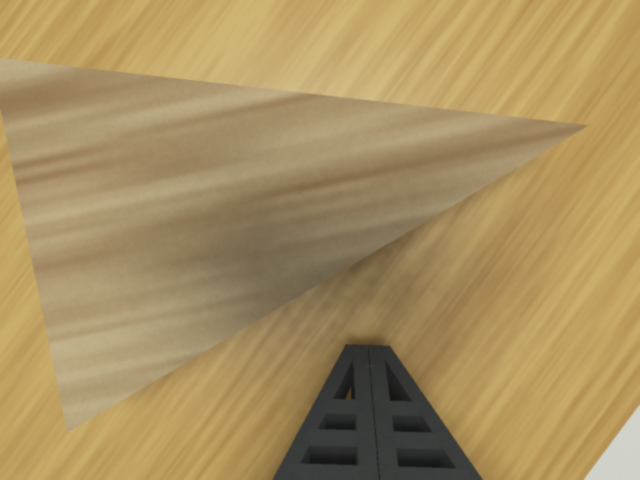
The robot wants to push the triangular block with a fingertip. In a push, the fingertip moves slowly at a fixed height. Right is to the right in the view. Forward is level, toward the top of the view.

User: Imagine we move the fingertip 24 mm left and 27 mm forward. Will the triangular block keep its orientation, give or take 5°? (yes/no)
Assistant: yes
